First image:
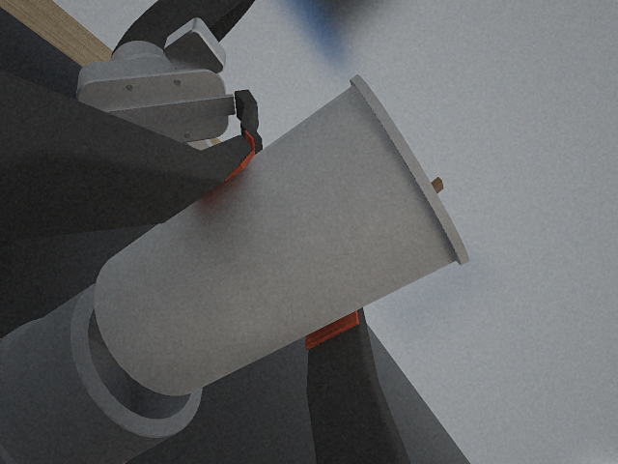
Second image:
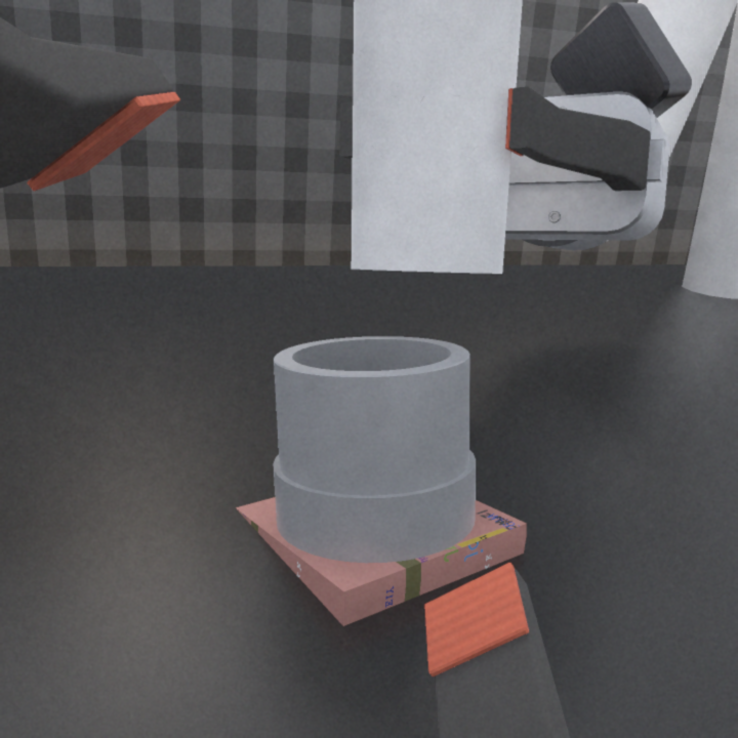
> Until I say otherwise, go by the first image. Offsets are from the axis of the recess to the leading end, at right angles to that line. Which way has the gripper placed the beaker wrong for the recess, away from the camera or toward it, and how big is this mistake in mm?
Toward the camera, 19 mm.

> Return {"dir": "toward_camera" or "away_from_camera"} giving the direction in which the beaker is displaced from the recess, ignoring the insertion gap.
{"dir": "toward_camera"}

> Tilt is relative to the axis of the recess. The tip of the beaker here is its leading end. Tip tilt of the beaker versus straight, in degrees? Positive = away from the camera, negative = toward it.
+5°

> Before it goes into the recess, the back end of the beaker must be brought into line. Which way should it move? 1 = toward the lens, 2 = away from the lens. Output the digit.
2
